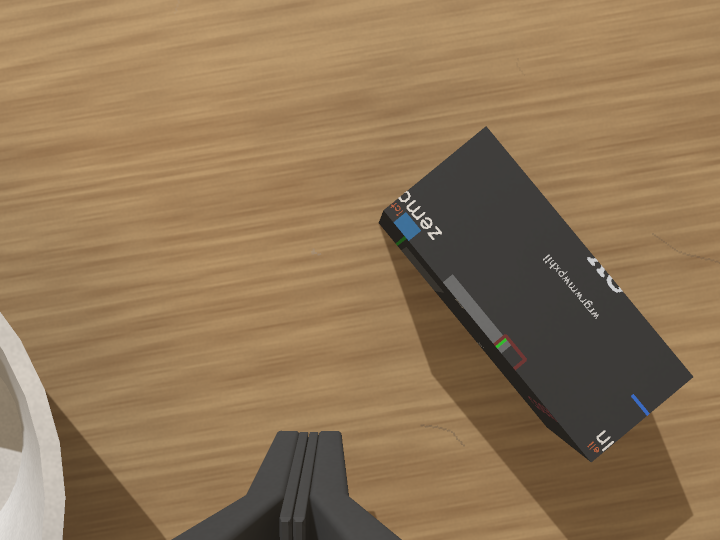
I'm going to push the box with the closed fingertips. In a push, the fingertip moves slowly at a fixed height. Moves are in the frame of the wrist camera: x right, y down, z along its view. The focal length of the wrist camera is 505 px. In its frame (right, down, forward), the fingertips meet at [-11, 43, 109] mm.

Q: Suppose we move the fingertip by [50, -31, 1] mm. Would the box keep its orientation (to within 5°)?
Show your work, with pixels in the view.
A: The push goes from [309, 469] to [539, 324].
In the view, it goes mostly right.
The center of mass is at [519, 291].
The push's line passes below the center of mass.
Pushing right, below the center of mass, turns it counterclockwise.
Answer: No.
